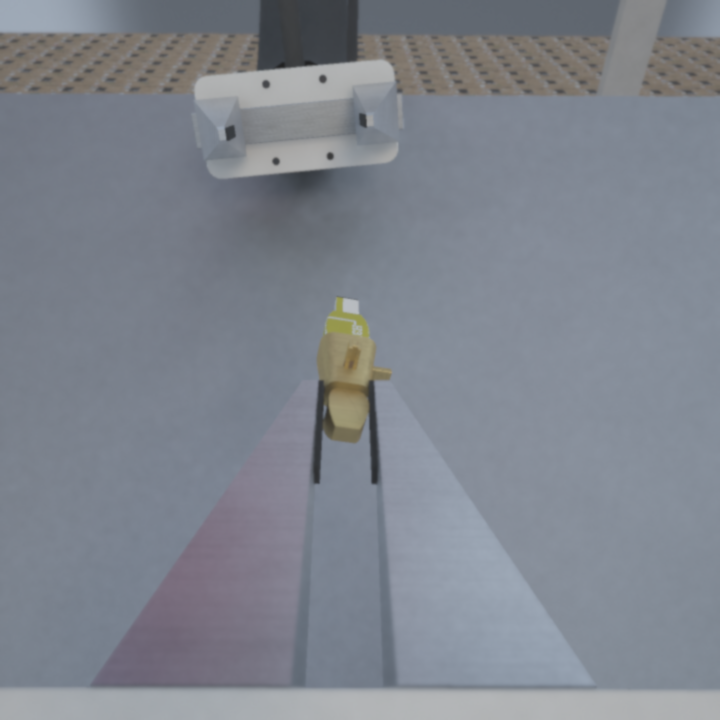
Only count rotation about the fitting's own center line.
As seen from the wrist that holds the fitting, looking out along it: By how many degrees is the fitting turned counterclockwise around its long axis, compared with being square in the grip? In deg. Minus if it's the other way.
-11
